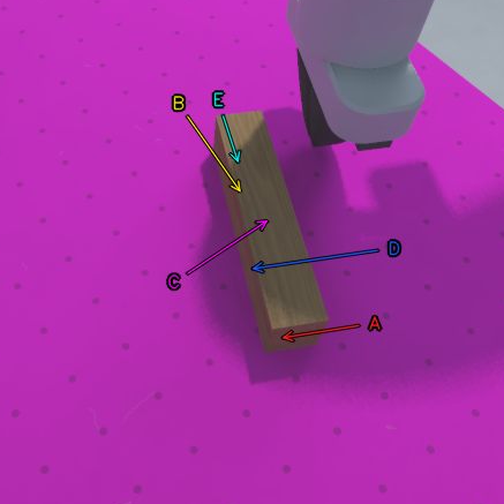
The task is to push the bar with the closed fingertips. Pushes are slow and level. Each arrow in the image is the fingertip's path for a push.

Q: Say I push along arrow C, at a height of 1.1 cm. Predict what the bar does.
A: It slides along with almost no turn.
